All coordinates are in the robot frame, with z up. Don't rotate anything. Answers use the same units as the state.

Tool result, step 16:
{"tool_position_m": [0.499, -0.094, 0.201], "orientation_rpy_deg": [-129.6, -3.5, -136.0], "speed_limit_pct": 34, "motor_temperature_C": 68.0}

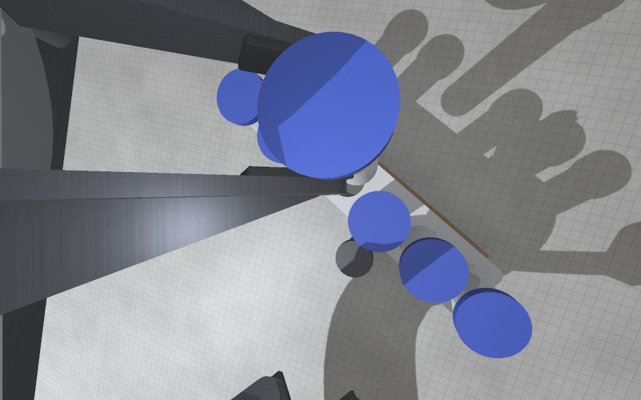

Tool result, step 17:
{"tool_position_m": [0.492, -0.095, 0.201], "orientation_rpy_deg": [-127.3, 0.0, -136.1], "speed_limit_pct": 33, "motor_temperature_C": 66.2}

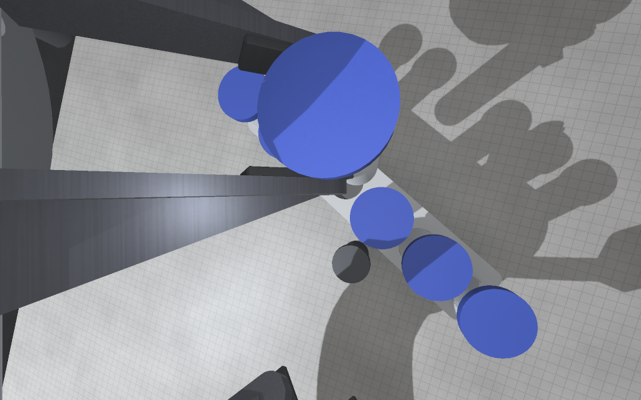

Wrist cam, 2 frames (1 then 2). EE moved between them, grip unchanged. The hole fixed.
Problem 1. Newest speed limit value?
33%

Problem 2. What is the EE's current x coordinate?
0.492

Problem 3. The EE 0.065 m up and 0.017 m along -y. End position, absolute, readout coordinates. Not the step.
[0.492, -0.112, 0.266]

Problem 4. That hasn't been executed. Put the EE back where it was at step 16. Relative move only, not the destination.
[0.007, 0.001, 0.000]
